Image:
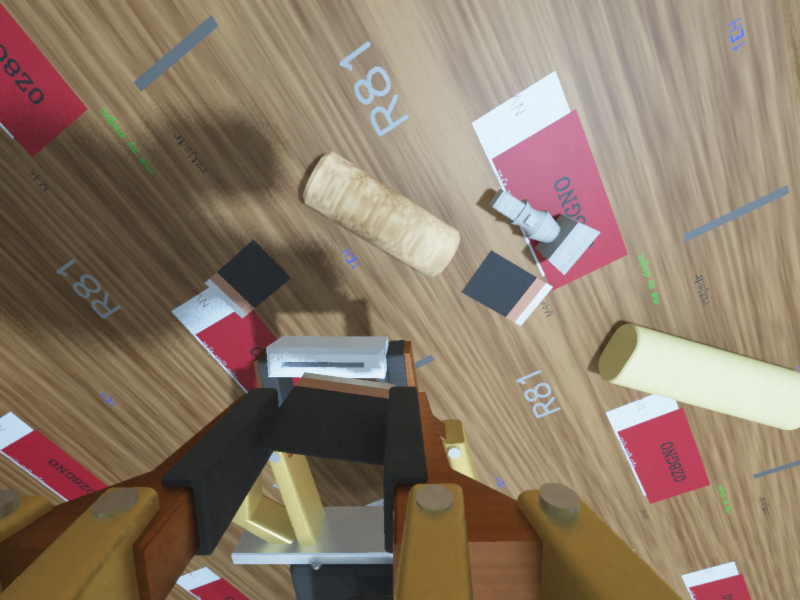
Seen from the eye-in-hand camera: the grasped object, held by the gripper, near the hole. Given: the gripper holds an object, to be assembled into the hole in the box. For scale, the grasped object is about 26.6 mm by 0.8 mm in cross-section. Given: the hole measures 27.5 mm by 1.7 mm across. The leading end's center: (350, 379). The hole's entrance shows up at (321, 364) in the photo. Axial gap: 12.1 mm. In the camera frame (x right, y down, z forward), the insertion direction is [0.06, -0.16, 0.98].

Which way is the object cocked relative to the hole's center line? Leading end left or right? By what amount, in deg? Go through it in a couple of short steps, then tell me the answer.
Leading end at (350, 379)
30 mm back along its center line: (330, 433)
If it were straight, that would be at (321, 433)
The difference has a component of 9.1 px right
At about 4.7 px/mm, that's 9.1 / 4.7 = 1.9 mm
Its back end leans asin(1.9 / 30) = 4° that way, so its leading end points left
Final answer: Left, 4 degrees

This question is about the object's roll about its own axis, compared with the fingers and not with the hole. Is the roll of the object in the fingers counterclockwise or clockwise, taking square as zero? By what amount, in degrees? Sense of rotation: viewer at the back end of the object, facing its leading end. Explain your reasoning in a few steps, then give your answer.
Across its leading end, its midline runs from (305, 373) to (394, 385)
Square in the fingers, that would run from (305, 380) to (394, 379)
So it's rolled about 9° clockwise
Final answer: Clockwise, 9 degrees

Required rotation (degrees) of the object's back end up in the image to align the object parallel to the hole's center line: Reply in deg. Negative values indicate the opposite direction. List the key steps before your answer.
Leading end at (350, 379)
30 mm back along its center line: (330, 433)
If it were straight, that would be at (321, 433)
The difference has a component of 0.6 px up in the image
At about 4.43 px/mm, that's 0.6 / 4.43 = 0.1 mm
Its back end leans asin(0.1 / 30) = 0° that way
Final answer: 0

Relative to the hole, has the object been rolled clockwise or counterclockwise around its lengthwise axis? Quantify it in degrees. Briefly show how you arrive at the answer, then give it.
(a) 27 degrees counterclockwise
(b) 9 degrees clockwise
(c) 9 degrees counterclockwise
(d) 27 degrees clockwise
Across its leading end, its midline runs from (305, 373) to (394, 385)
Matched to the hole, that would run from (305, 380) to (394, 379)
So it's rolled about 9° clockwise
Final answer: b

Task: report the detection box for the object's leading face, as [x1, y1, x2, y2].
[305, 372, 394, 386]

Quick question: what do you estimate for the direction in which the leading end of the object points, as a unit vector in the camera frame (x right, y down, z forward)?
[0.00, -0.16, 0.99]

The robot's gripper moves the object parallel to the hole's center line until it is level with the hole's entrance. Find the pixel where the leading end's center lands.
(357, 365)

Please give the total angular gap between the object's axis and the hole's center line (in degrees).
4 degrees
